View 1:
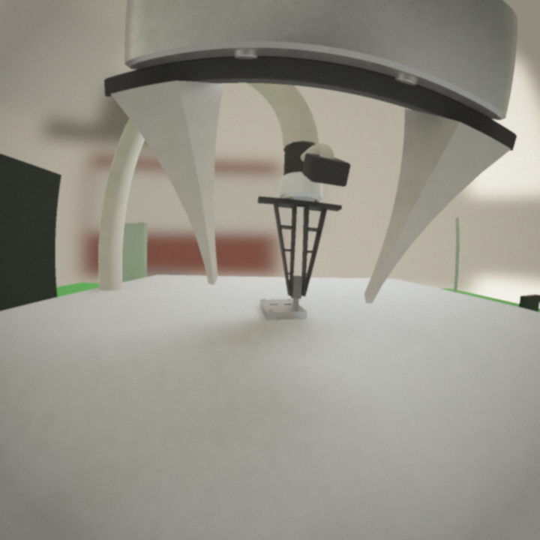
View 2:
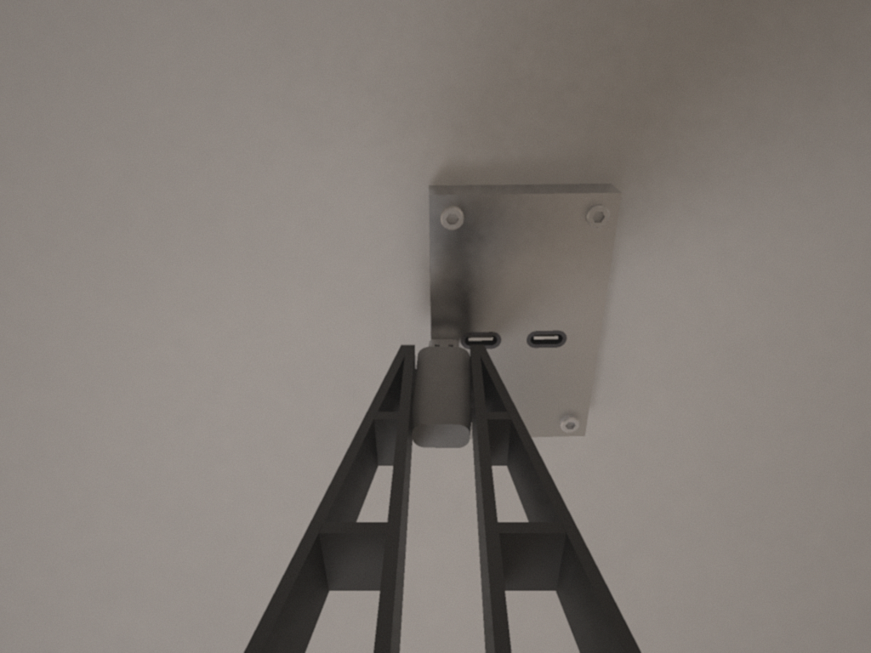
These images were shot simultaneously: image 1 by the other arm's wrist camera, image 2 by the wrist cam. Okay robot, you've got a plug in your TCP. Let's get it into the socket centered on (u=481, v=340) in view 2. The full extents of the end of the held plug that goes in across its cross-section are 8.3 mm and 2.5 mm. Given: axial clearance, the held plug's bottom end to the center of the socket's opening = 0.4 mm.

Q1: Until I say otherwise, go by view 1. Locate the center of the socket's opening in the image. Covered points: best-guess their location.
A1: (288, 304)
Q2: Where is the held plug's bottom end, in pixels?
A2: (295, 303)
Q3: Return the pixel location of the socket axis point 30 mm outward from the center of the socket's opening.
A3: (288, 281)
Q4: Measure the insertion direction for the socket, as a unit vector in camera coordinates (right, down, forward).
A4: [-0.02, 1.00, 0.07]
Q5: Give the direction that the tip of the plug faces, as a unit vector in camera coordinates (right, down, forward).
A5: [-0.07, 1.00, -0.02]
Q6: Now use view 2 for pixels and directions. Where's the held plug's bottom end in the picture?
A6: (444, 342)
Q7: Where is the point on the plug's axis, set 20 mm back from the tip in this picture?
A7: (442, 389)
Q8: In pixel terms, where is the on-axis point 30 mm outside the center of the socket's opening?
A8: (493, 405)
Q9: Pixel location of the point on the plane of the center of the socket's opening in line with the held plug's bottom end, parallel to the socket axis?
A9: (444, 341)
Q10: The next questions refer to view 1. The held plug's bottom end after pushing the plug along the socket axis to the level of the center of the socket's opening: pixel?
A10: (295, 304)
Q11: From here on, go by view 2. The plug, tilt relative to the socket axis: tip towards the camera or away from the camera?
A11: Towards
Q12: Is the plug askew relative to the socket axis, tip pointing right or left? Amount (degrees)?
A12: 4° right
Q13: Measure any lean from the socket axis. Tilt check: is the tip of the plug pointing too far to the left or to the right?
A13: right
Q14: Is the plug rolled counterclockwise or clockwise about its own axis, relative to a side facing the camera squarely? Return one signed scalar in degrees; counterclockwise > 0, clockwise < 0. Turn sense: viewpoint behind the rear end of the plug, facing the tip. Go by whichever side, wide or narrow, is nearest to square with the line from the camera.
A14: 2
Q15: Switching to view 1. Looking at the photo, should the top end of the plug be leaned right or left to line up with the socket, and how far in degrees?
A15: Left, 2°
